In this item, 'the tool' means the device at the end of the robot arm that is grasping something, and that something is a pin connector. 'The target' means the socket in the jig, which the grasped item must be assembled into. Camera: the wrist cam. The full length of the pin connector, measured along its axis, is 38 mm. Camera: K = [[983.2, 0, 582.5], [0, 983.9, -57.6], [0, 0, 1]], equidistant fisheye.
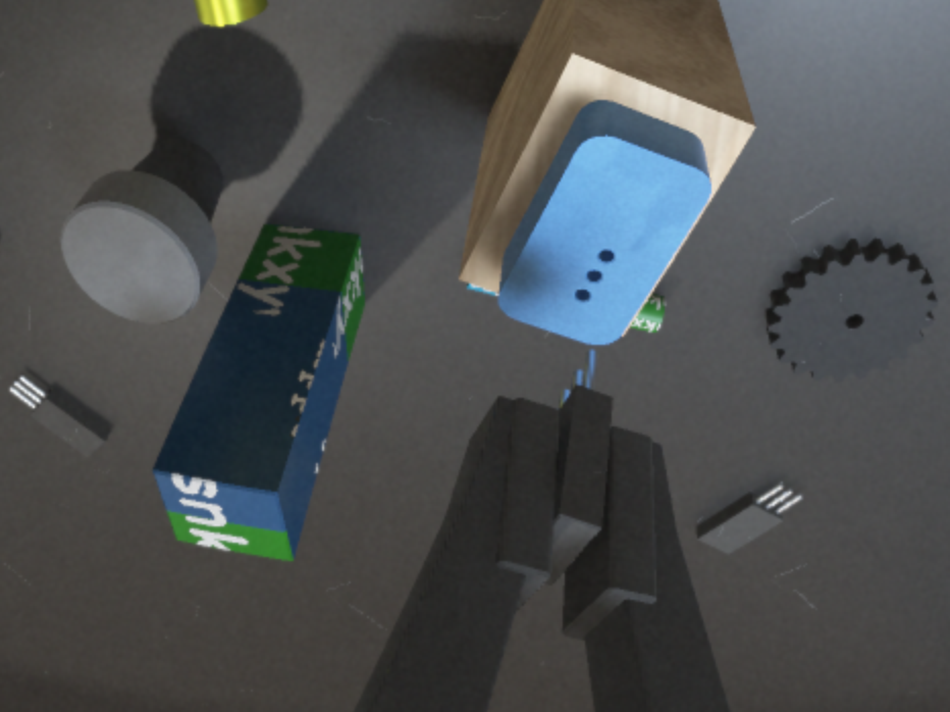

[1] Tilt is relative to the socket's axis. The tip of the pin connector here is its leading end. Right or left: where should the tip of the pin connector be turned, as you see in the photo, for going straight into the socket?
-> left

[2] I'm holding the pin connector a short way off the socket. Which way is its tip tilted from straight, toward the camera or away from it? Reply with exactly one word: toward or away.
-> away

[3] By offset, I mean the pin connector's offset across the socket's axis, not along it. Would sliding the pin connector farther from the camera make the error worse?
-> Yes

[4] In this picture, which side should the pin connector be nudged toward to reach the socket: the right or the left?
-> It should be nudged toward the right.

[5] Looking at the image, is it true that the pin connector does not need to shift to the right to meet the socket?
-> No
